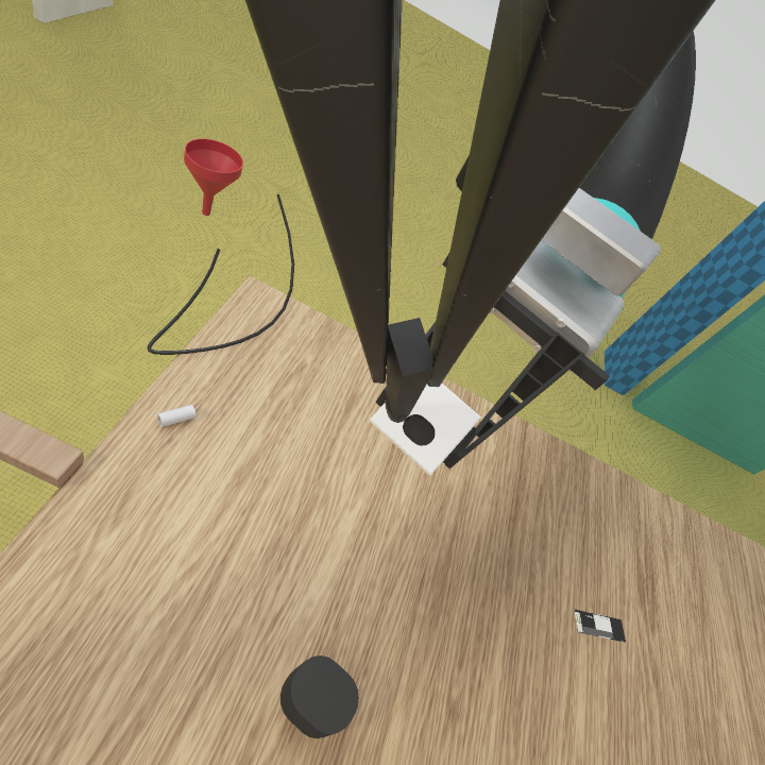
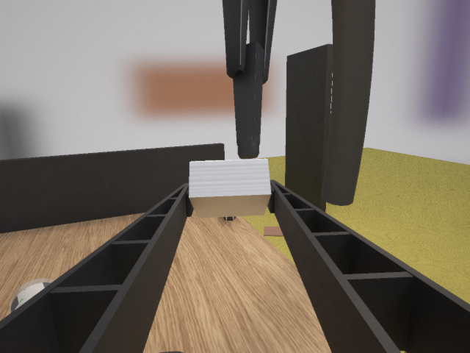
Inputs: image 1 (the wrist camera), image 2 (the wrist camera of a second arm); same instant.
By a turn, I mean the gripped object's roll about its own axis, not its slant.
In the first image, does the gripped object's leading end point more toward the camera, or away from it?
Away

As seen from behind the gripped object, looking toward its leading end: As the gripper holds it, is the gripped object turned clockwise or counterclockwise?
Counterclockwise
